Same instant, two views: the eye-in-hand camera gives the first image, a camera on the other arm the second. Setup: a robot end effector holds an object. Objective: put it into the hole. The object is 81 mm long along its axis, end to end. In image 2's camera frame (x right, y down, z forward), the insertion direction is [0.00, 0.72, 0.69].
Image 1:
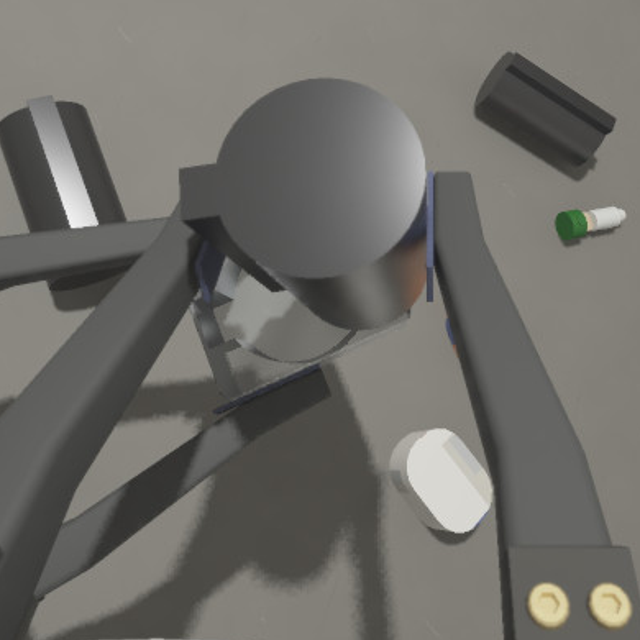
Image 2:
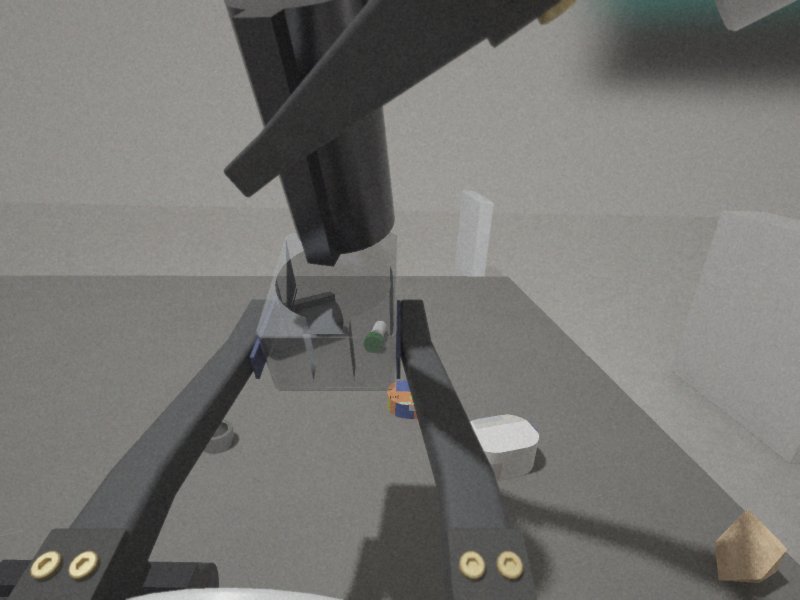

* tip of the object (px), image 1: (360, 261)
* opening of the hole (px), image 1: (291, 285)
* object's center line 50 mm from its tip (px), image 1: (339, 216)
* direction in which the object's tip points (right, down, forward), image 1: [0.01, 0.32, 0.95]
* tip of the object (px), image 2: (345, 222)
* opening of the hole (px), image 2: (334, 277)
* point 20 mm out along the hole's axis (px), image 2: (329, 236)
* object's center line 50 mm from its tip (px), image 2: (320, 99)
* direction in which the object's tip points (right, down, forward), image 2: [0.08, 0.69, 0.72]
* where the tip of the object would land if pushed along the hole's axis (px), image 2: (347, 244)
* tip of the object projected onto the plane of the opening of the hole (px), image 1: (362, 266)
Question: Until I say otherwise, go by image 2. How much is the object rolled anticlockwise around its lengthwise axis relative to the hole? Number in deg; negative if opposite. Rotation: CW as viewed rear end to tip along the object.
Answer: -15
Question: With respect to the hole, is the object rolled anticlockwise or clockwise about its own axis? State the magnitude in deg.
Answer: clockwise, 15°
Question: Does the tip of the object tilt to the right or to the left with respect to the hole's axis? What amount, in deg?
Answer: right, 5°
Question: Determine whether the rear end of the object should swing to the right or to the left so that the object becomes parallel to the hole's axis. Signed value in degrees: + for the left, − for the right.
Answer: -5
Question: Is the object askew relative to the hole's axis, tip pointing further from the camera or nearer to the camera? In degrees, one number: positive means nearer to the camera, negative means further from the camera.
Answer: -1
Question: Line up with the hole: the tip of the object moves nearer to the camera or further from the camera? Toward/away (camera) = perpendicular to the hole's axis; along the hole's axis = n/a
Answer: nearer
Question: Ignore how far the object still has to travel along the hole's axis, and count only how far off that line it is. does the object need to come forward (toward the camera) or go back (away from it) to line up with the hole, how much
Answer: forward, 21 mm
